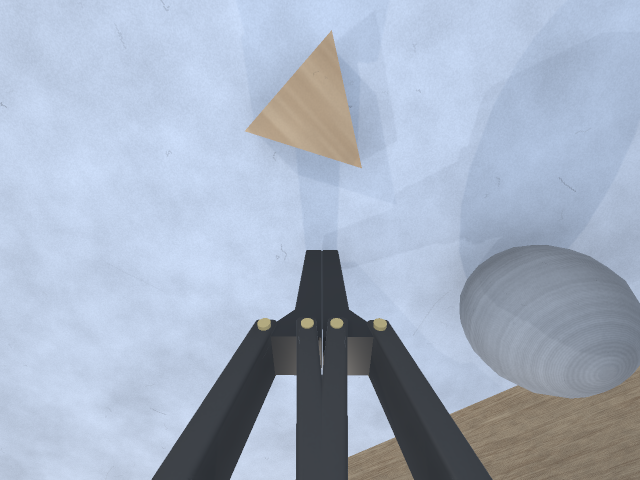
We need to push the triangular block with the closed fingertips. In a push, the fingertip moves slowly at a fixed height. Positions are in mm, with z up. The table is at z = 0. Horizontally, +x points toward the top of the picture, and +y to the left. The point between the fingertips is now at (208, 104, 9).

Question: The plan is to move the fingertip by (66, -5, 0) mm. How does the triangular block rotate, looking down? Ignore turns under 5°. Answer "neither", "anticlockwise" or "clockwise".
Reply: anticlockwise

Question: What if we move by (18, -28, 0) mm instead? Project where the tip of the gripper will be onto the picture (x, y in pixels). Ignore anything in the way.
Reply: (375, 235)
